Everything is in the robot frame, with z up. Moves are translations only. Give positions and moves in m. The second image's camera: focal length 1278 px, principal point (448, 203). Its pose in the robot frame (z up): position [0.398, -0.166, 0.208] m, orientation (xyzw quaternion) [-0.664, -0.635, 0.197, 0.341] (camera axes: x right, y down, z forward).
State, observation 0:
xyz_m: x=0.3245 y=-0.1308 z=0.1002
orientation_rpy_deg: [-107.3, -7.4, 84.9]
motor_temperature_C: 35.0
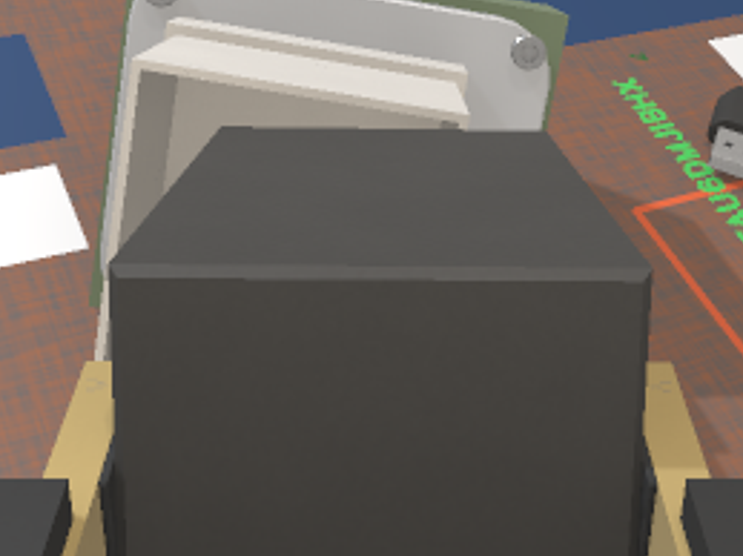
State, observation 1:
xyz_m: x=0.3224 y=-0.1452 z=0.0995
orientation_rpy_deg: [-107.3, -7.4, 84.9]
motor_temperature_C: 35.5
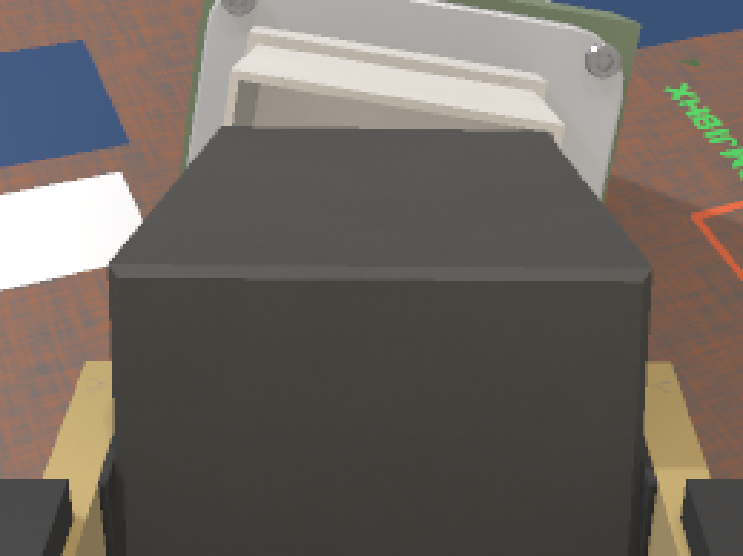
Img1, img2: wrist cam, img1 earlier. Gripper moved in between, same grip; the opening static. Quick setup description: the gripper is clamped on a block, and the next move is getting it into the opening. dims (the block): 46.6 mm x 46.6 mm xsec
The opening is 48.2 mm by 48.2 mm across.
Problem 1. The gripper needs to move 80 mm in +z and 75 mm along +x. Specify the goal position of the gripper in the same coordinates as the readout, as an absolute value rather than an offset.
x=0.3974 y=-0.1452 z=0.1795
